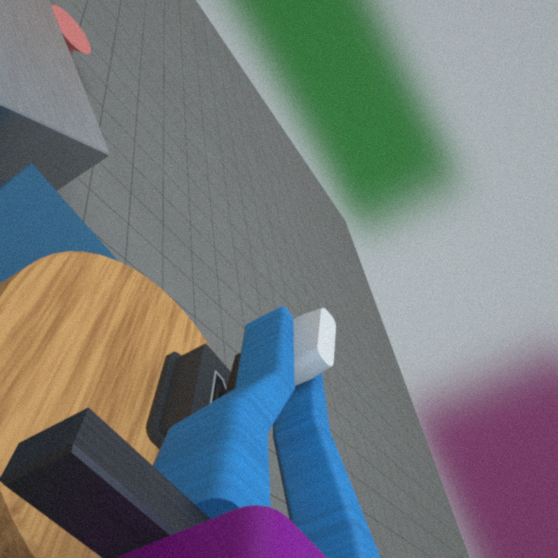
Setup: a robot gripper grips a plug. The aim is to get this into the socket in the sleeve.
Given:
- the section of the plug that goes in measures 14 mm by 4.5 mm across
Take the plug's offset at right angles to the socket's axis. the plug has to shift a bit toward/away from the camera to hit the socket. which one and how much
away, 1.9 mm
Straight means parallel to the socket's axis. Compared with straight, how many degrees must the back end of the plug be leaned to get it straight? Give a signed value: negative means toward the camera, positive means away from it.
+10°
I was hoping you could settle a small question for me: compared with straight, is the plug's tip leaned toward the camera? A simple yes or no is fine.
No
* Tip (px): (235, 379)
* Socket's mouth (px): (218, 397)
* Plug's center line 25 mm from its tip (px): (312, 342)
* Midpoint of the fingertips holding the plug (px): (282, 340)
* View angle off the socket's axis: 63°
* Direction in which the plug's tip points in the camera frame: [-0.79, 0.43, 0.44]
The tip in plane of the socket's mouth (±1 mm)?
No
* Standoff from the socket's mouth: 7.3 mm
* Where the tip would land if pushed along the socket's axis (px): (212, 390)
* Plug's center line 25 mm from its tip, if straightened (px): (318, 339)
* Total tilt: 10°
